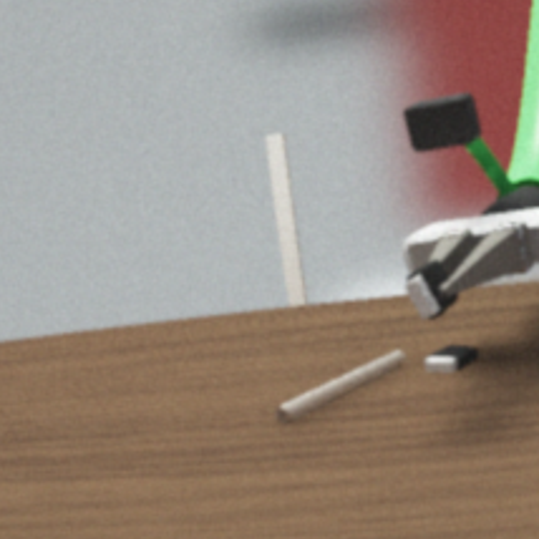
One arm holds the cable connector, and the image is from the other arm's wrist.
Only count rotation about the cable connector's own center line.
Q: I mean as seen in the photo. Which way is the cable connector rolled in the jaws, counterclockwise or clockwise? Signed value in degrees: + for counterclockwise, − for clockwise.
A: 20
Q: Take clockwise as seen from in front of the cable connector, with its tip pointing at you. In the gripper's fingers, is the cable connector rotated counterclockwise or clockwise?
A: Counterclockwise
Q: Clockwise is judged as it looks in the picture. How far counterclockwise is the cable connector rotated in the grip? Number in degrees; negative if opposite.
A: 20
